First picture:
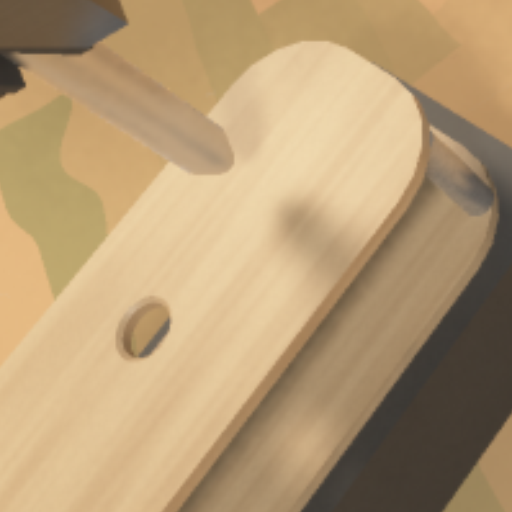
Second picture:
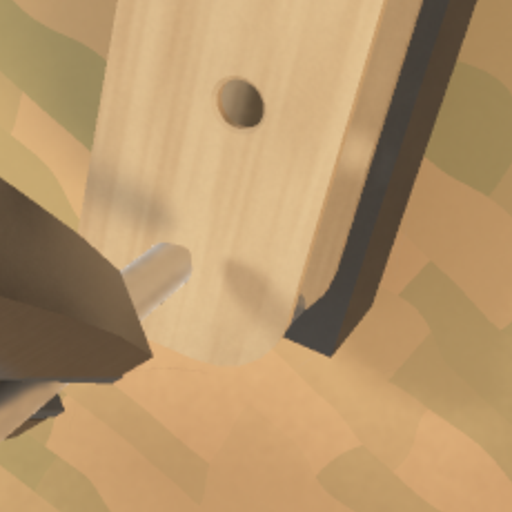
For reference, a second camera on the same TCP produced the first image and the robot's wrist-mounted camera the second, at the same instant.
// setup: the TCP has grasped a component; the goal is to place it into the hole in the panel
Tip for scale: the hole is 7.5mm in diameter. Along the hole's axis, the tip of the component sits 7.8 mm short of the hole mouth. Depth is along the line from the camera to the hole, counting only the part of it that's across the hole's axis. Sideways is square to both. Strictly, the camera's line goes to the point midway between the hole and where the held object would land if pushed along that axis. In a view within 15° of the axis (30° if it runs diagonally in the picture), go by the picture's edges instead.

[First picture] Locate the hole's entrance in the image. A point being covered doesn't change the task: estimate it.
(143, 328)

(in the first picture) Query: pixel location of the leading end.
(224, 162)

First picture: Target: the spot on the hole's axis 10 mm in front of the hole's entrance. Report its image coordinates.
(91, 303)

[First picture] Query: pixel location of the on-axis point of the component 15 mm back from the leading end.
(146, 111)

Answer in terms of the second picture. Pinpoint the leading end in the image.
(181, 255)

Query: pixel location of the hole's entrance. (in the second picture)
(238, 105)

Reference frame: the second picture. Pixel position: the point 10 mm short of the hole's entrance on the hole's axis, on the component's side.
(208, 120)

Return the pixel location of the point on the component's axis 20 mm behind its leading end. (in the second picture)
(119, 304)

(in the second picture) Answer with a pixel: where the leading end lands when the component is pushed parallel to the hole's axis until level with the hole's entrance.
(204, 238)

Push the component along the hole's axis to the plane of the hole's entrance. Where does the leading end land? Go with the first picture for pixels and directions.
(258, 187)

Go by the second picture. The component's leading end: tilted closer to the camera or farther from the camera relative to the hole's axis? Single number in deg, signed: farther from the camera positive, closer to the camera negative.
3

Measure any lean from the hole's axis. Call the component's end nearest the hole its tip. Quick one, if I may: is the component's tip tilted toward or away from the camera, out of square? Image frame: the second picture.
Away

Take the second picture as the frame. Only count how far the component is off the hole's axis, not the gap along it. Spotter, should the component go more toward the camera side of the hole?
Yes

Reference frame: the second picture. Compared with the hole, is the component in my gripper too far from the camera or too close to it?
It's too far from the camera.

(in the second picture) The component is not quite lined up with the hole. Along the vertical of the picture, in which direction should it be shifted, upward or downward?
Upward

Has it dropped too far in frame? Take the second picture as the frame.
Yes
